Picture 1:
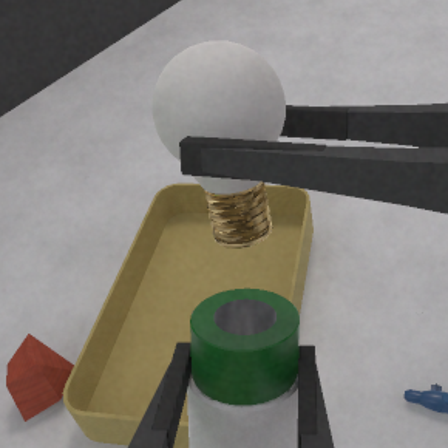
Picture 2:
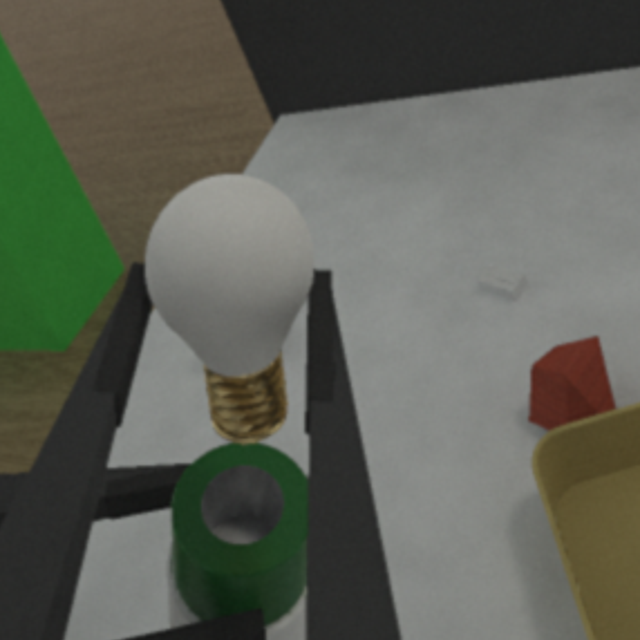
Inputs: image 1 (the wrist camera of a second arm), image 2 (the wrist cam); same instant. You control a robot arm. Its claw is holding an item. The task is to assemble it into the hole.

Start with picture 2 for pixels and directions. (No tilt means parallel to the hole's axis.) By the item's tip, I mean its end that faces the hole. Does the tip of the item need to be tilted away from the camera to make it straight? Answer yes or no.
yes

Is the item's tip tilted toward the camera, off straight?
Yes.

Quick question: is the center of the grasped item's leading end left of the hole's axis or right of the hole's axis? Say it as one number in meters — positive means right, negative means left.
0.0016

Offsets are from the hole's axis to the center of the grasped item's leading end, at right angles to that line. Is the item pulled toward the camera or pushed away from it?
pushed

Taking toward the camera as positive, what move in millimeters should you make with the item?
0.9 mm
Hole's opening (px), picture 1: (245, 316)
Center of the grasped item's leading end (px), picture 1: (243, 233)
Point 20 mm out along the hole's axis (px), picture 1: (245, 254)
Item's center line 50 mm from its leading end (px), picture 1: (210, 60)
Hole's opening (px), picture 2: (242, 503)
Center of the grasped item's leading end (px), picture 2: (250, 415)
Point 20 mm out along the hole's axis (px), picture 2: (242, 438)
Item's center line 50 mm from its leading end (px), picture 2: (223, 204)
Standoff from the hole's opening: 0.0257 m
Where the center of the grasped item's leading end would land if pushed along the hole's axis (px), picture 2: (249, 498)
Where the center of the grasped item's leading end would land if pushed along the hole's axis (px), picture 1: (243, 312)
